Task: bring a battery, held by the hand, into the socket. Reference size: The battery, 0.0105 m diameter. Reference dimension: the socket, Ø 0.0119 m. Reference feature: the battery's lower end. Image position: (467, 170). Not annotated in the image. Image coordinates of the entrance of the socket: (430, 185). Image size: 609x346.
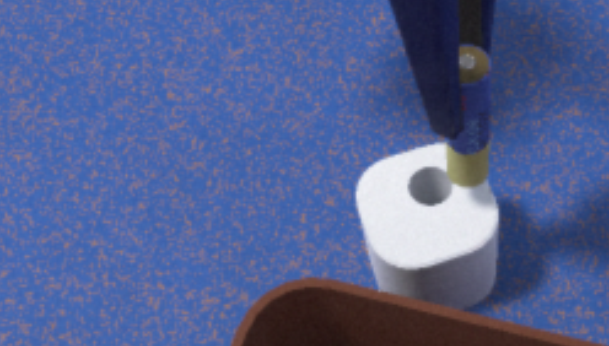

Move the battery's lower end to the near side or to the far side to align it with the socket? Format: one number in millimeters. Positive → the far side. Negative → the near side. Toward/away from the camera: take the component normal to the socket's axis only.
+2.9
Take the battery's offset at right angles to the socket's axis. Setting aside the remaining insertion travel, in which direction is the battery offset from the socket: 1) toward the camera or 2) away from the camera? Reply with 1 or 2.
1
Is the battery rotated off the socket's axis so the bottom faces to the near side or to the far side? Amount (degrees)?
0 degrees
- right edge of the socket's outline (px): (452, 184)
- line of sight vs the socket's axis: 30 degrees
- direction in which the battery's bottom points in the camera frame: [0.01, 0.43, 0.90]
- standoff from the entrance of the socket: 12.0 mm
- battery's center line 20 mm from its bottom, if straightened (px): (467, 127)
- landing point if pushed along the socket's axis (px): (468, 193)
